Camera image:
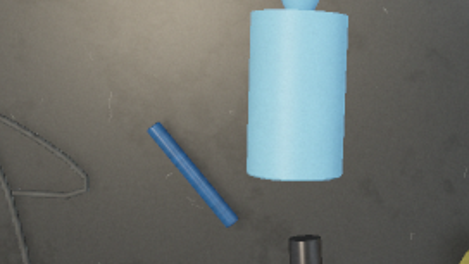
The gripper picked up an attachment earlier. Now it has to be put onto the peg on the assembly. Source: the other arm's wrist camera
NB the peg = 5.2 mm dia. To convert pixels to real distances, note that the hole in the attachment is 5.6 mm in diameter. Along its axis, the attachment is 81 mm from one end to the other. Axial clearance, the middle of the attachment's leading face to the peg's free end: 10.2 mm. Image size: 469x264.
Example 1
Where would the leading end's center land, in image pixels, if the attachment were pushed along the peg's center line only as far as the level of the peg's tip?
[297, 239]

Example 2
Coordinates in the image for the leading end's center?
[294, 174]

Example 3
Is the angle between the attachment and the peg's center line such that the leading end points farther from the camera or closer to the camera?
farther

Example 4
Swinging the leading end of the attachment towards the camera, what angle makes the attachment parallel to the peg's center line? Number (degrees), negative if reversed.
3

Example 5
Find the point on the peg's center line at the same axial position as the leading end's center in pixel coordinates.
[301, 173]

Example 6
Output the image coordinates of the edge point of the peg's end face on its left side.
[288, 239]

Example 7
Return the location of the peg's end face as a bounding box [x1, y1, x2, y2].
[288, 235, 320, 241]

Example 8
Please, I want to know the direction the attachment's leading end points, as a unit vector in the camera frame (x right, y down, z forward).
[-0.04, 1.00, 0.09]

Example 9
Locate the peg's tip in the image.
[304, 238]

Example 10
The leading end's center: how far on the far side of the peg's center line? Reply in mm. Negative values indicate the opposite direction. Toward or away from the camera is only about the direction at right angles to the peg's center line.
-0.5

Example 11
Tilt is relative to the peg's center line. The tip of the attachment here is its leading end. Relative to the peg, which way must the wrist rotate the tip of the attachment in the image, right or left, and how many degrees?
Right, 5 degrees

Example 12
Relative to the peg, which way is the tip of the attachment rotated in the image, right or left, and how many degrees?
Left, 5 degrees
